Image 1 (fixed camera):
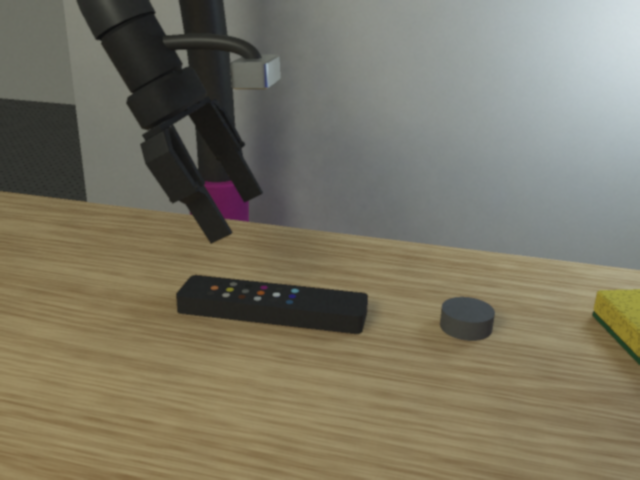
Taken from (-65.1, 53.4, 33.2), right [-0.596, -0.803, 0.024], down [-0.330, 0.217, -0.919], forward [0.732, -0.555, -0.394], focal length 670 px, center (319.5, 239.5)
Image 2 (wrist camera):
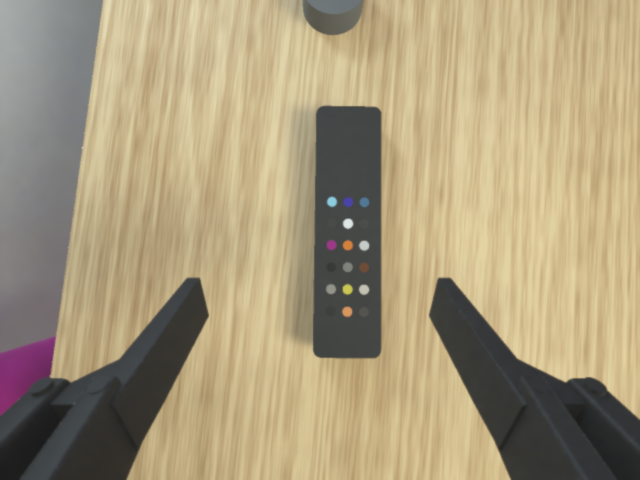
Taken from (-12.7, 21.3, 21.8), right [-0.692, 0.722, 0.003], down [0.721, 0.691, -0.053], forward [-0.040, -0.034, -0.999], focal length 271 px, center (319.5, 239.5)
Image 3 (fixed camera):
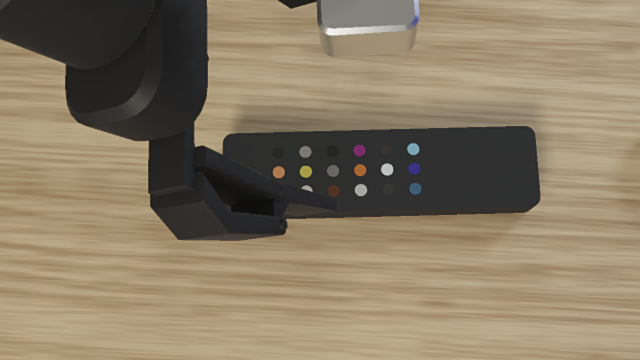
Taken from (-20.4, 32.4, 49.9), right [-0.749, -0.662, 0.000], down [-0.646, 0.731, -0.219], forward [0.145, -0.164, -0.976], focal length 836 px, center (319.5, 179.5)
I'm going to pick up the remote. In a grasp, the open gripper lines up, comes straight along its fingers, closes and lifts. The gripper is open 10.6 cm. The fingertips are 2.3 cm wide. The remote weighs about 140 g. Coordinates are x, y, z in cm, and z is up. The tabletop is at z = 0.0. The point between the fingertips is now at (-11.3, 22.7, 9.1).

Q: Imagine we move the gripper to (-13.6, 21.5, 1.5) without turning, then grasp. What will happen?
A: It's held firmly, and lifts cleanly.
